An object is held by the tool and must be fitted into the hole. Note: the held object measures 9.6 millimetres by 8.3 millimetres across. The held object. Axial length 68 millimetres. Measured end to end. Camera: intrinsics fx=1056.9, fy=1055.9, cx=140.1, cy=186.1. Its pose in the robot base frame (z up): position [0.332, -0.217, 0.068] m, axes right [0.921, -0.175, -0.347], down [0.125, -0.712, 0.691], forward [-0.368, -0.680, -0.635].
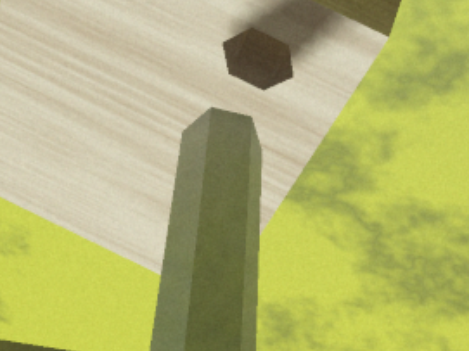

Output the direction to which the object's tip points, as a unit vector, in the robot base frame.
[-0.27, -0.17, -0.95]
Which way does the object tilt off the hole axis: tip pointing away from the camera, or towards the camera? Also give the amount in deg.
away, 16°
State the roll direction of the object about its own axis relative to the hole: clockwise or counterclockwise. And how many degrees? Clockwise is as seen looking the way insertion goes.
counterclockwise, 7°
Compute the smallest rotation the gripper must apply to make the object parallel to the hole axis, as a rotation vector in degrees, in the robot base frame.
[10, -16, 0]
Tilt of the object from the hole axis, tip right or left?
left
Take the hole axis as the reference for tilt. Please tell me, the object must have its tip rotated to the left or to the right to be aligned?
To the right.
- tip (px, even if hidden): [222, 138]
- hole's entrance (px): [257, 59]
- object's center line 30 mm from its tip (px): [207, 309]
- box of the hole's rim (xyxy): [222, 29, 293, 89]
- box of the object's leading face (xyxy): [189, 109, 255, 166]
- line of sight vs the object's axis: 32°
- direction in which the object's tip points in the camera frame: [0.11, -0.57, 0.81]
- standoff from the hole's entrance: 15.0 mm
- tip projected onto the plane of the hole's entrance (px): [258, 59]
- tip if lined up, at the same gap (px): [222, 138]
